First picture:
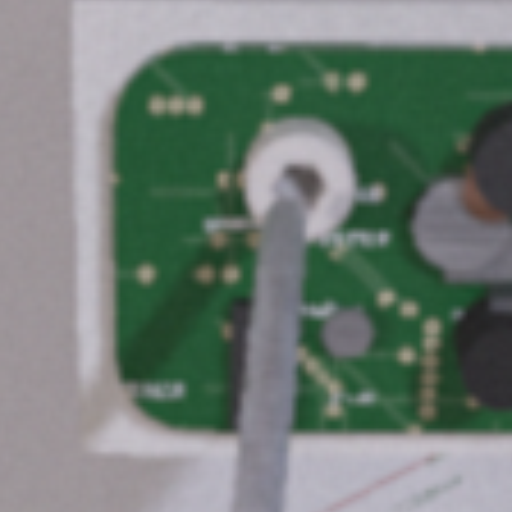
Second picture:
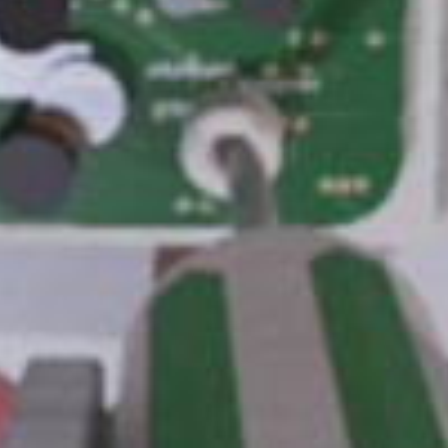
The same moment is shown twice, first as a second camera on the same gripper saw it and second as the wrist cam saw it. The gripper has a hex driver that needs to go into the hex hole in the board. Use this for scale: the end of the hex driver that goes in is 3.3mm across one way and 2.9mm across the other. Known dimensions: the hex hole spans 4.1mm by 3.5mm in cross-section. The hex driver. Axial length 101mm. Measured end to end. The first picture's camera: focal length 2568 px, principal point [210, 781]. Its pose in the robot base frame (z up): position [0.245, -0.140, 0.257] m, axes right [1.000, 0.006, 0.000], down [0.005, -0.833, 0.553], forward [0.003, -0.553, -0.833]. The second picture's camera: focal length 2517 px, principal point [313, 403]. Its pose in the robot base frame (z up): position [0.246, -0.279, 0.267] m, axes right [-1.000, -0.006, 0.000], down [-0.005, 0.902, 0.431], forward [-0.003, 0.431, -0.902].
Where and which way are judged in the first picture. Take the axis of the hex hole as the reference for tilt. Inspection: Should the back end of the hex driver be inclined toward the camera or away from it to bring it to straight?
The back end should be inclined 9.9° toward the camera.
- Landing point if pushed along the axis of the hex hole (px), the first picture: [283, 201]
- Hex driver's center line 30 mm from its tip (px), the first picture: [264, 435]
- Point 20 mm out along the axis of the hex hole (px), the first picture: [309, 276]
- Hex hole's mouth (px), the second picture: [231, 154]
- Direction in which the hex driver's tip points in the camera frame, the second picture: [-0.07, -0.33, 0.94]
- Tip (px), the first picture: [285, 216]
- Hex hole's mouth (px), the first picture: [300, 190]
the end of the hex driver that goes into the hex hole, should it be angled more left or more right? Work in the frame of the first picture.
left
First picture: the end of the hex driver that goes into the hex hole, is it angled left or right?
right
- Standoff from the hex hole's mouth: 3.7 mm
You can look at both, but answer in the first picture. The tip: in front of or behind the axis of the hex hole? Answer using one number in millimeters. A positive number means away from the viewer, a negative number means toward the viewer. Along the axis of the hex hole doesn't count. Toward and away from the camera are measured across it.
+0.7
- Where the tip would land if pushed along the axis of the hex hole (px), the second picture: [245, 145]
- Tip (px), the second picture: [244, 163]
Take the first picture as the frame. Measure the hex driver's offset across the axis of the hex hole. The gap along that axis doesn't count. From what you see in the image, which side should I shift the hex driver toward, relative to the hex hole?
The right
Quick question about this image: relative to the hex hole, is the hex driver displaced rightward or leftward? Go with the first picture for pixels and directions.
It's displaced leftward.
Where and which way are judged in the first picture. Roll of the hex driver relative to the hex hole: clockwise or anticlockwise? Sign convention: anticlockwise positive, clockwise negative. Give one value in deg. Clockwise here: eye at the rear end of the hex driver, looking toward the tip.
+0.3
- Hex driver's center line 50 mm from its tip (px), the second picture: [277, 358]
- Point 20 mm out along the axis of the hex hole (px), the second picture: [223, 264]
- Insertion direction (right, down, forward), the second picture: [0.00, -0.49, 0.87]
